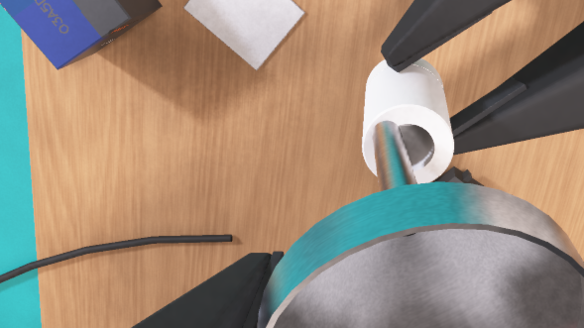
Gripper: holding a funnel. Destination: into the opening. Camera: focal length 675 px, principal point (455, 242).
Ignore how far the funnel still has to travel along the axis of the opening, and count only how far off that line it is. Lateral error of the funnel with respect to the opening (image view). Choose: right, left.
Left

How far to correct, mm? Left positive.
-5.0 mm

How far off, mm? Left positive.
5.0 mm

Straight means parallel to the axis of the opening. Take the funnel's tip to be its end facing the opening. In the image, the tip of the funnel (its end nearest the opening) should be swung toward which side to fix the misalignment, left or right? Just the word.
right

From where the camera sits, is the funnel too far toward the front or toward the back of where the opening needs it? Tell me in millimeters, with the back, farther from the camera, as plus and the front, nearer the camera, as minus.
-4.5 mm
